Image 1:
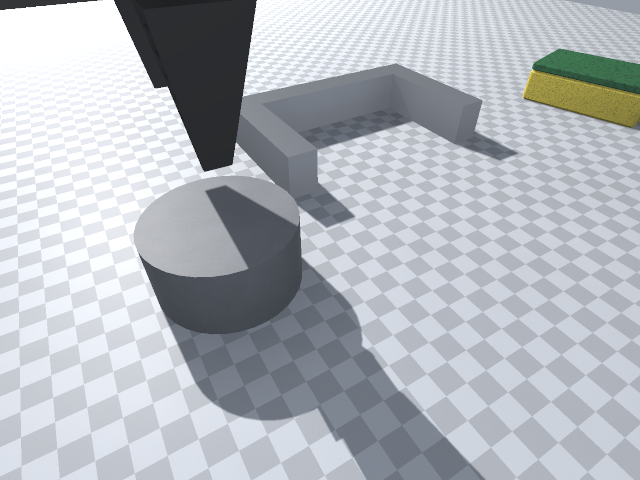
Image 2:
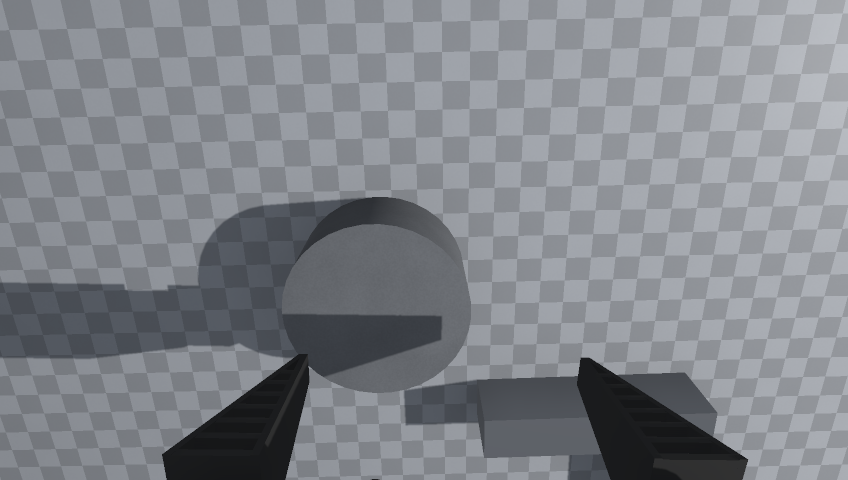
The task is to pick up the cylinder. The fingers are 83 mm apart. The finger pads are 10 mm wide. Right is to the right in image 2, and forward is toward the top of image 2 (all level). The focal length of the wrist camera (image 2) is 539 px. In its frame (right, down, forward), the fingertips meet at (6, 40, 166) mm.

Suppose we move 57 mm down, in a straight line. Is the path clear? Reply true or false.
false
